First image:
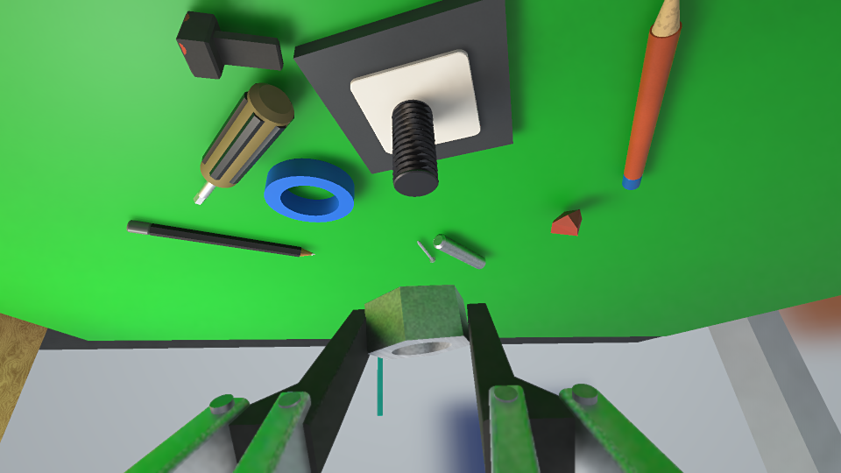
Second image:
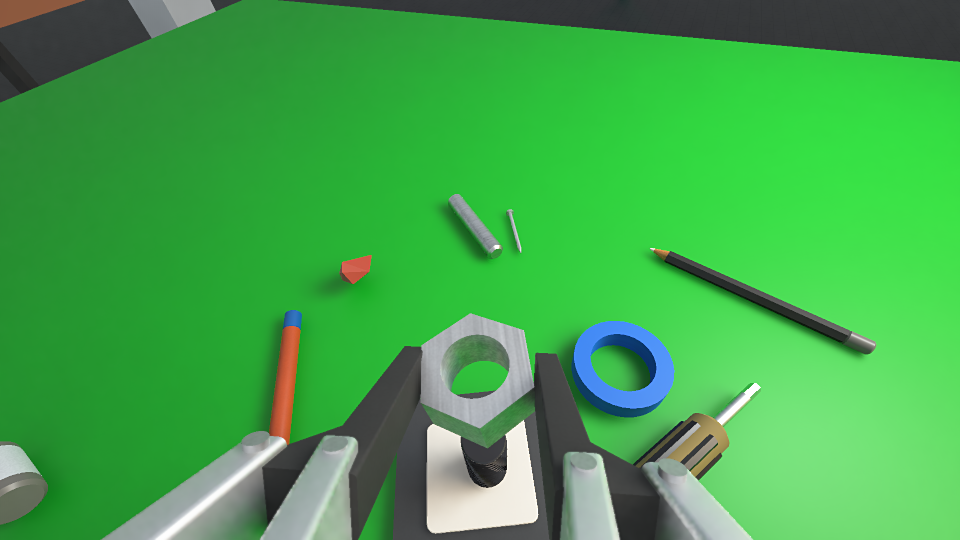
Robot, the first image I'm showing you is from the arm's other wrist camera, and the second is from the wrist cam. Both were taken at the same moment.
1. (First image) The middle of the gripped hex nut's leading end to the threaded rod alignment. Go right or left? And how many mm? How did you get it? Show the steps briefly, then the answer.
Leading end at (415, 300), threaded rod at (415, 185)
Gap along the axis ≈ 50.5 mm
Pushed straight on, it lands at (410, 185)
Its miss has a component of 5.4 px left
Scale that way ≈ 2.35 px/mm
Offset = 5.4 / 2.35 = 2.3 mm
Final answer: 2.3 mm right
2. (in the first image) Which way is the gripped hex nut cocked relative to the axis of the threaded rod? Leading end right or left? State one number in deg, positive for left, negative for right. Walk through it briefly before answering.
Leading end at (415, 300)
10 mm back along its center line: (419, 328)
If it were straight, that would be at (417, 328)
The difference has a component of 2.3 px right
At about 2.86 px/mm, that's 2.3 / 2.86 = 0.8 mm
Its back end leans asin(0.8 / 10) = 5° that way, so its leading end points left
Final answer: 5
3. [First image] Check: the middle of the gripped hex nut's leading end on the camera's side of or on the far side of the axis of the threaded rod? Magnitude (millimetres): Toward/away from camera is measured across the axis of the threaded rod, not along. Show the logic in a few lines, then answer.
The first image: leading end at (415, 300), threaded rod at (415, 185)
The second image: leading end at (482, 389), threaded rod at (483, 439)
Let g be the gap along the axis, d the offset away from the first image's camera, and s the offset to the right in the first image
s ≈ -2.3 mm
In the first image it looks 41.4 mm out along the axis: 0.82 g + 0.57 d + 0.01 s = 41.4
In the second image it looks 14.8 mm out along the axis: 0.31 g + 0.9 d + 0.3 s = 14.8
Solving: g = 50.7 mm, d = -0.2 mm
Final answer: 0.2 mm to the camera's side
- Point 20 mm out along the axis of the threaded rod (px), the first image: (418, 226)
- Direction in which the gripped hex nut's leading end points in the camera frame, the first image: [-0.13, -0.88, 0.45]
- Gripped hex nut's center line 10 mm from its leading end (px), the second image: (477, 375)
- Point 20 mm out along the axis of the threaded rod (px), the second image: (480, 421)
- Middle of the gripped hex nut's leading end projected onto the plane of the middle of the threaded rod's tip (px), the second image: (488, 441)
